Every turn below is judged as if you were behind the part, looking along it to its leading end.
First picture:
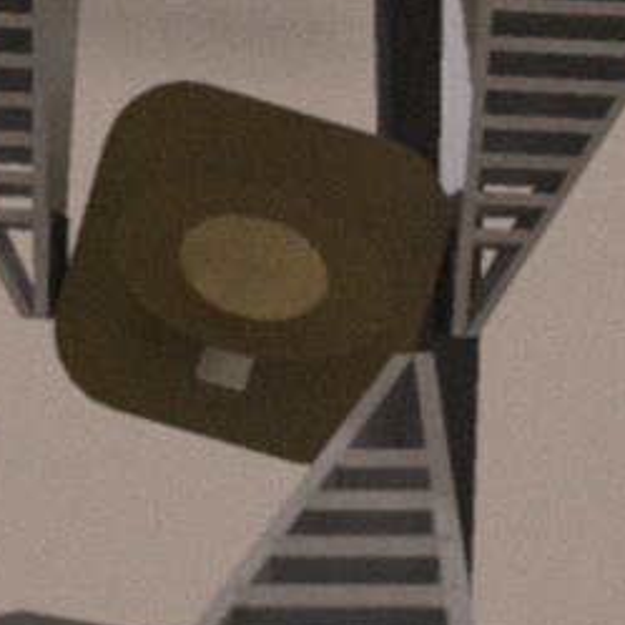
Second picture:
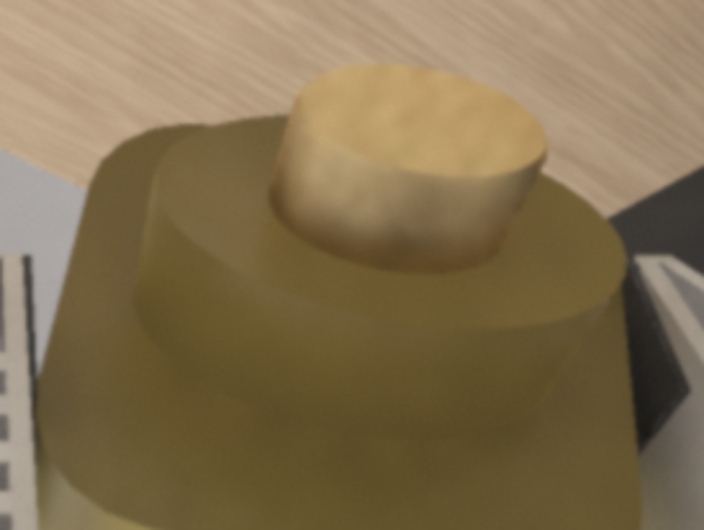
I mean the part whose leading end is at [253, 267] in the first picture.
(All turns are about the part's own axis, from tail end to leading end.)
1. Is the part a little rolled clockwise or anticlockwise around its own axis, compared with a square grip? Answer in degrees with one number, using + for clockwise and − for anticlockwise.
-14
